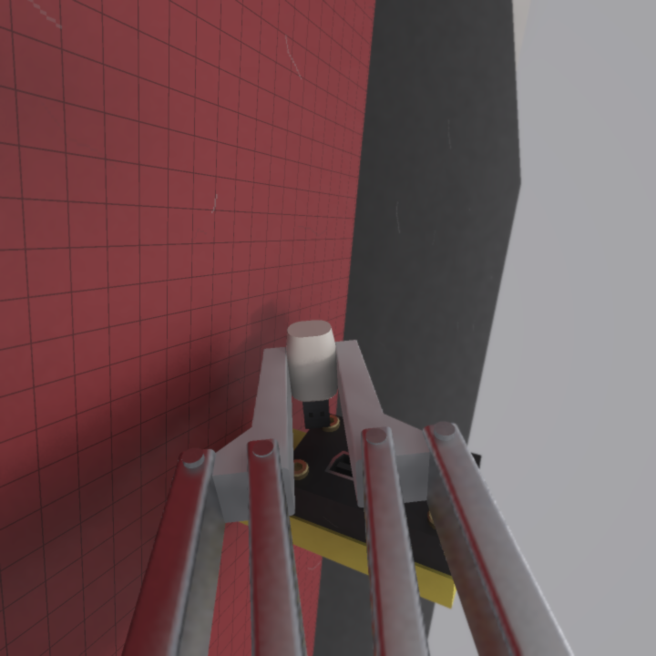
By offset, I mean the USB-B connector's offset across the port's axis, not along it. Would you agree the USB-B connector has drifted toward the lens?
No
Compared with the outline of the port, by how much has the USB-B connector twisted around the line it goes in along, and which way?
Anticlockwise, 30.8°.
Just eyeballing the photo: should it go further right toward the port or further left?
It should go further right.
